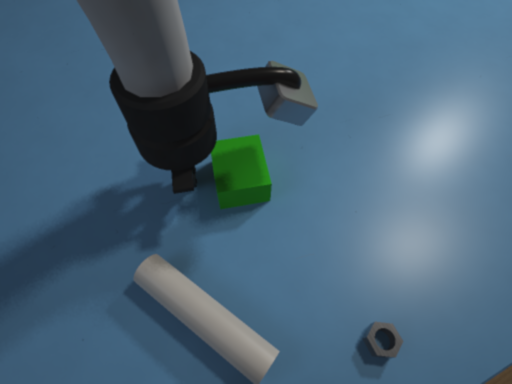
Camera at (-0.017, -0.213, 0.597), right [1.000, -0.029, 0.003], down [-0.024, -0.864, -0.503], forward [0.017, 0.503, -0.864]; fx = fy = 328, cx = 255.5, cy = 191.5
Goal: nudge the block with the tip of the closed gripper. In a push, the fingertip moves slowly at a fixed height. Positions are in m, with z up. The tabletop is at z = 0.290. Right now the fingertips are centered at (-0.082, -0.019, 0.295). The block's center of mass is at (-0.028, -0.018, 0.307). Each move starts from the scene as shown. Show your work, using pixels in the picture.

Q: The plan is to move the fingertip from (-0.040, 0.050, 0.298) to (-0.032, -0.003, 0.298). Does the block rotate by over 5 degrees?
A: Center of mass: (239, 171)
Path: (229, 128) to (236, 164)
Looking along the push, its line passes 0.001 m right of the center of mass.
That leaves almost no lever to turn it.
Answer: No

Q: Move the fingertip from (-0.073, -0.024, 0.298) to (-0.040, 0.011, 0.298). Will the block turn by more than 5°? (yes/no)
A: Center of mass: (239, 171)
Path: (198, 181) to (229, 154)
Looking along the push, its line passes 0.029 m left of the center of mass.
Pushing on the left turns it clockwise.
Answer: yes
